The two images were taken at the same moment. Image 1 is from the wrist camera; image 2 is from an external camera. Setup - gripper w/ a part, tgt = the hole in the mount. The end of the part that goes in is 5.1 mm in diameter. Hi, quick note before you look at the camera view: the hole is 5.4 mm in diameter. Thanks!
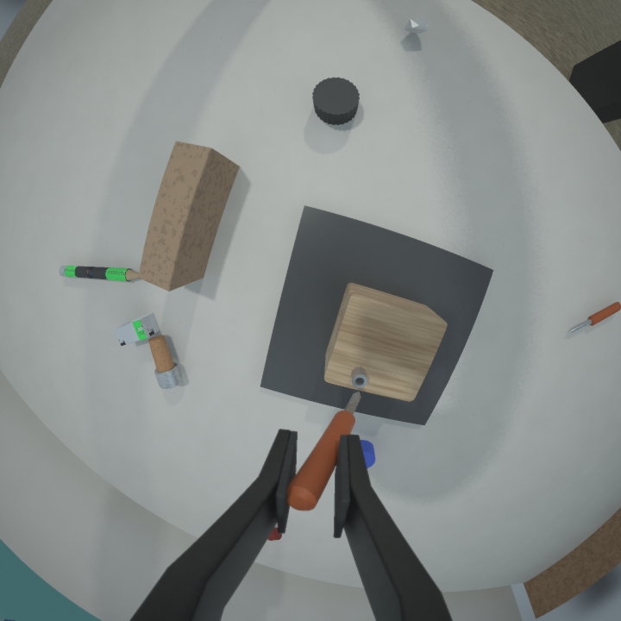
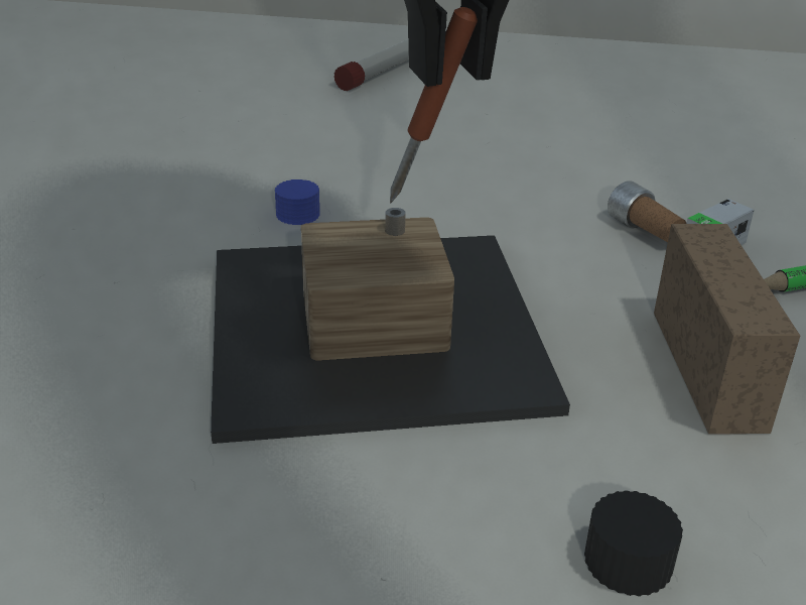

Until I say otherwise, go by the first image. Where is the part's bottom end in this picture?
(358, 392)

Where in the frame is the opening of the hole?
(359, 381)

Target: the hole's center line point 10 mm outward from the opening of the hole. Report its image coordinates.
(361, 390)

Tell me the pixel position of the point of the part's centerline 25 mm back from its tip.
(350, 409)

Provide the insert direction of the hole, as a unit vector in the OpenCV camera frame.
[0.08, -0.27, 0.96]

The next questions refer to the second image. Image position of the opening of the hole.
(395, 212)

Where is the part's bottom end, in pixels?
(390, 202)

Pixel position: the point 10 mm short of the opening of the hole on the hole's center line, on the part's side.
(395, 193)

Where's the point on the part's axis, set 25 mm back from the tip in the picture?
(408, 158)

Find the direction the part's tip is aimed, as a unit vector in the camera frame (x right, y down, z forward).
[-0.33, 0.75, 0.58]

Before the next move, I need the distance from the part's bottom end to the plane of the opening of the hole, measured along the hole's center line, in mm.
1.5

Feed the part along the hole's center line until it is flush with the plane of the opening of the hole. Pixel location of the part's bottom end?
(390, 205)

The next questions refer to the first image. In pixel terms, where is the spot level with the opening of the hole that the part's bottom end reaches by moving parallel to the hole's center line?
(358, 390)

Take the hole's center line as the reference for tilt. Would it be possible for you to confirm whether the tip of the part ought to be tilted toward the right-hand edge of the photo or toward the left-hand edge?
It ought to be tilted toward the left-hand edge.

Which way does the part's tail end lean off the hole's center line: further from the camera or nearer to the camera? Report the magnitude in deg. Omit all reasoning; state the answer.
13.9° nearer

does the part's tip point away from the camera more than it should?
yes

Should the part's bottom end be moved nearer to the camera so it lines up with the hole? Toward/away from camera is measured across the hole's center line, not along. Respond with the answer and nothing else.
Yes

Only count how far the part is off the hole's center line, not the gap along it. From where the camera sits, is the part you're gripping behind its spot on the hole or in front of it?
Behind

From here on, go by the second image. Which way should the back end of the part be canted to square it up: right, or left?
It should be canted left.

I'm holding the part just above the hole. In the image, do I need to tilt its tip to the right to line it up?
Yes
